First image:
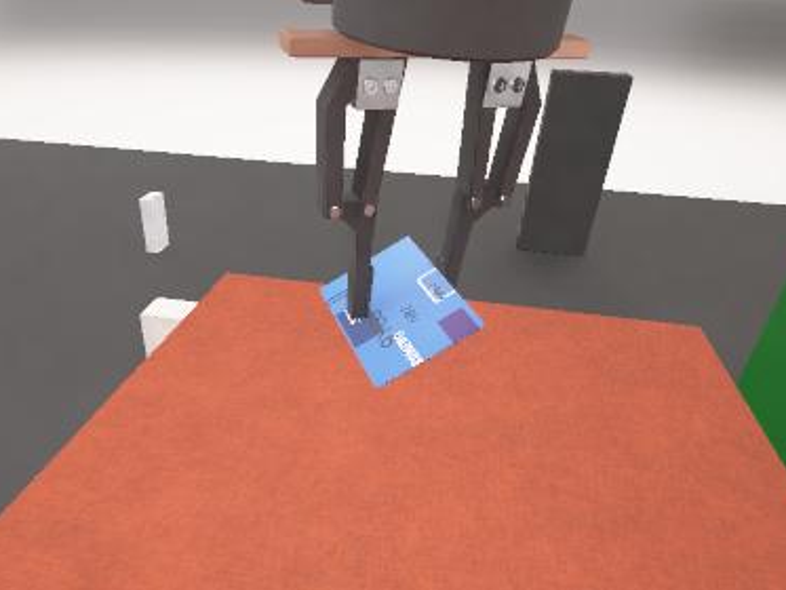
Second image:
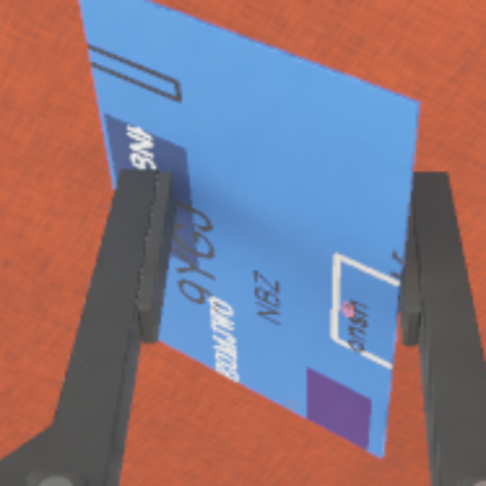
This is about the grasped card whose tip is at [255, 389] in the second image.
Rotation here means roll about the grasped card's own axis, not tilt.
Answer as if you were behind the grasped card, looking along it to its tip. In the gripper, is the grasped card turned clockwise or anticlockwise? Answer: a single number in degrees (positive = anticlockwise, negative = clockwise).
-30

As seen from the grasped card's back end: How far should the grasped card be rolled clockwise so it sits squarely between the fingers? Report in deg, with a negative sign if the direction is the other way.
-30

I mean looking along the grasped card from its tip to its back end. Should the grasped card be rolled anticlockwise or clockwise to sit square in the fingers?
clockwise
